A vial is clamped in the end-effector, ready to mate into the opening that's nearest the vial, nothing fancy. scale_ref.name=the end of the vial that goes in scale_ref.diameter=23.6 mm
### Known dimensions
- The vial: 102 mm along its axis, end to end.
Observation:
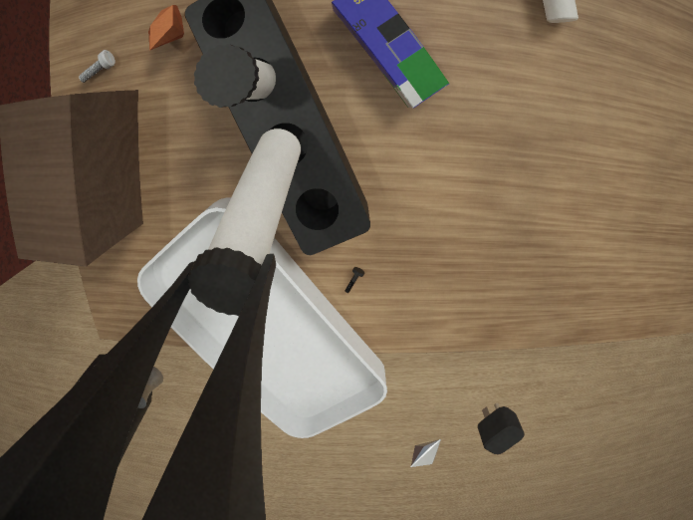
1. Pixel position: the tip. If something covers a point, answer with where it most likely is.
(279, 147)
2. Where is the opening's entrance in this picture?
(285, 145)
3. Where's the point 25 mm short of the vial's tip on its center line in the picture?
(269, 171)
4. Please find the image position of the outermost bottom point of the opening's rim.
(286, 167)
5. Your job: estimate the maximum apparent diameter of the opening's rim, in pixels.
44
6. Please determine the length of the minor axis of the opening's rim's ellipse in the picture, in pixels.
44
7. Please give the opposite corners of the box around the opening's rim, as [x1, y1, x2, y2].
[263, 122, 307, 167]
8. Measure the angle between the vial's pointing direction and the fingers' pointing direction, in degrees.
18
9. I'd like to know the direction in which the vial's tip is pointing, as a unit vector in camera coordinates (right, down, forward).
[0.06, -0.72, 0.69]
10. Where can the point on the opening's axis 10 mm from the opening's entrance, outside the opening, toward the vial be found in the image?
(282, 147)
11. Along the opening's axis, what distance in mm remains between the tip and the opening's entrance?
Hard to tell from nearly end-on: about 11 to 36 mm. A side view would help.
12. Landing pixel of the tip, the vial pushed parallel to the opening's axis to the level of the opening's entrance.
(285, 143)
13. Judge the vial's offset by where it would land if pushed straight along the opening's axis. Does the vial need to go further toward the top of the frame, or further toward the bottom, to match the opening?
Further toward the bottom
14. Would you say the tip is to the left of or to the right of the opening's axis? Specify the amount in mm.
0.1 mm left
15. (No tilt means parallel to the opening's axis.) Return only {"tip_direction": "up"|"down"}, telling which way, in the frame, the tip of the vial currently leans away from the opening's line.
{"tip_direction": "up"}
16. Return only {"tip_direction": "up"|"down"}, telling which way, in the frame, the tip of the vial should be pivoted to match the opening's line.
{"tip_direction": "down"}
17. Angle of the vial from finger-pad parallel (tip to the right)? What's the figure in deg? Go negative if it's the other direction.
6
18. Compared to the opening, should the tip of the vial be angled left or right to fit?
Left.
